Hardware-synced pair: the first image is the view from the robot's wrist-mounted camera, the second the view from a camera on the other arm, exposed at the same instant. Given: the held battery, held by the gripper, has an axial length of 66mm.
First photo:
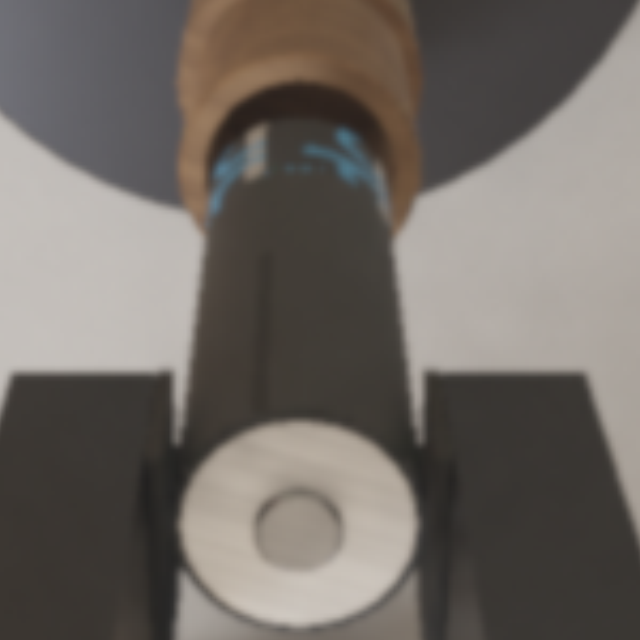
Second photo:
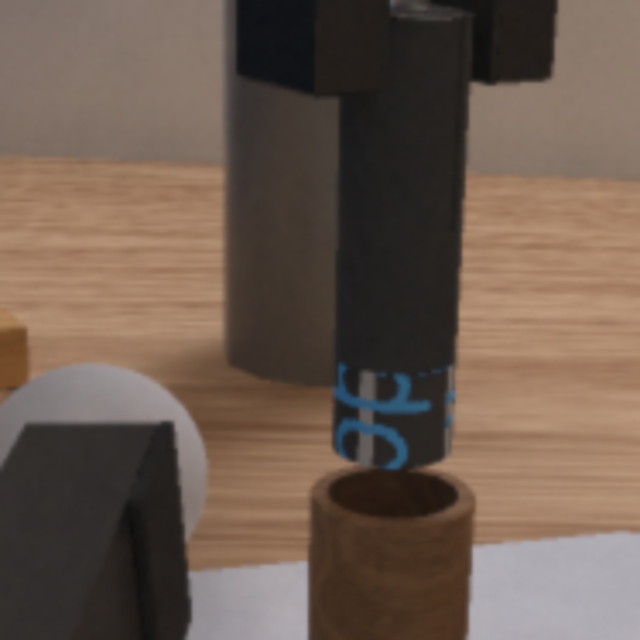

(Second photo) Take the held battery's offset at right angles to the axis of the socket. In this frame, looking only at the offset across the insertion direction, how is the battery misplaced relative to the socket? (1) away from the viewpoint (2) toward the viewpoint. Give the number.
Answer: 1
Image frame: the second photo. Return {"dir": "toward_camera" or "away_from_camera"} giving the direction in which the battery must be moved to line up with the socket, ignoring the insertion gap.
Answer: {"dir": "toward_camera"}
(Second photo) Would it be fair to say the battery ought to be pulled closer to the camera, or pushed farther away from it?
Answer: pulled
